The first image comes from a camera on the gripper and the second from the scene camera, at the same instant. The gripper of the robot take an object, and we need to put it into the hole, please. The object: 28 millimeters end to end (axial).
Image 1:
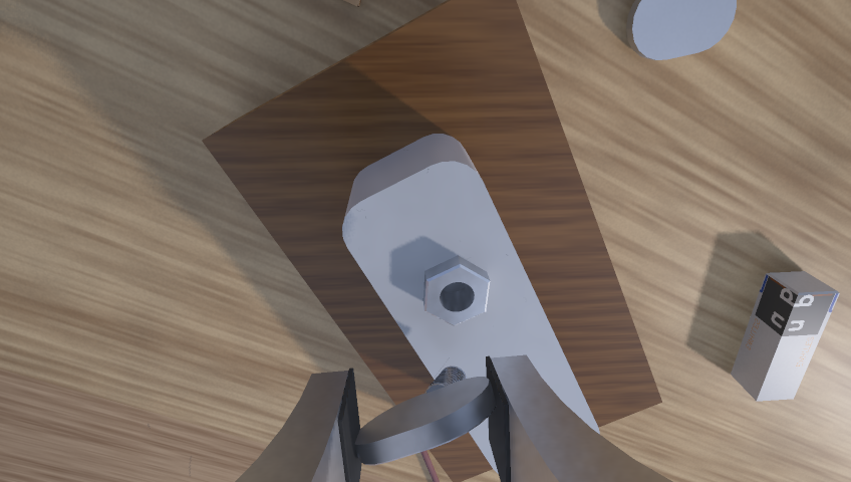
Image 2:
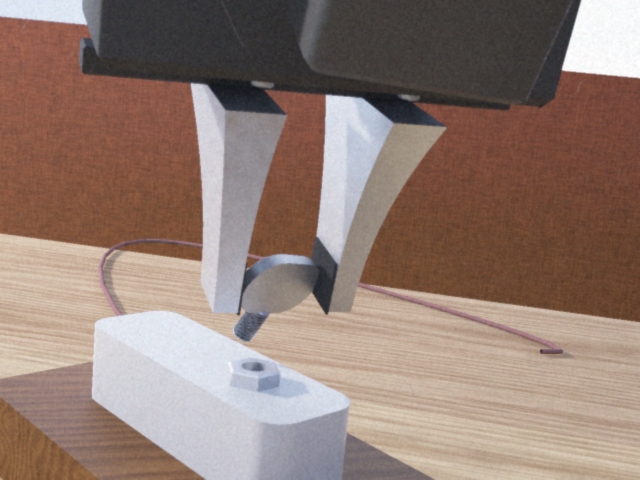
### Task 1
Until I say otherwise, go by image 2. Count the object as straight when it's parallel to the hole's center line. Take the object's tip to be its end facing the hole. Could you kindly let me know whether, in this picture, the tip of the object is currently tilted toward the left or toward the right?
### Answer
The tip is tilted toward the left.
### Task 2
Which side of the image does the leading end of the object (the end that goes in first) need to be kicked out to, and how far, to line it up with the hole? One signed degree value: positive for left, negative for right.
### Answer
-27°
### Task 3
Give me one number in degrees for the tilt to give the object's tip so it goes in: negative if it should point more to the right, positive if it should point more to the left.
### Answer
-27°
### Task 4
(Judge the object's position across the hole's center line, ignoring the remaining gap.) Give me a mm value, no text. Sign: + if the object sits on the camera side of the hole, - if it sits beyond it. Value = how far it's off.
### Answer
-18.2
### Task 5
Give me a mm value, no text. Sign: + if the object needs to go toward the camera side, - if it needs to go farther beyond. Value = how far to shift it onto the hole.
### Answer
18.2
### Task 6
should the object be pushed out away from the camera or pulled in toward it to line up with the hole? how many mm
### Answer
pulled in toward the camera, 18.2 mm
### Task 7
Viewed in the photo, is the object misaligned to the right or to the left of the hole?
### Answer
Left
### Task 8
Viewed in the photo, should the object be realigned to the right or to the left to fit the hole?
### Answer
Right
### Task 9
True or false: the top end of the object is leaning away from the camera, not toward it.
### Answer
False
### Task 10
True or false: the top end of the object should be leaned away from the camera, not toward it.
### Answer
True
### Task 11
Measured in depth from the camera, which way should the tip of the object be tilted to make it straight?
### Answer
Toward the camera
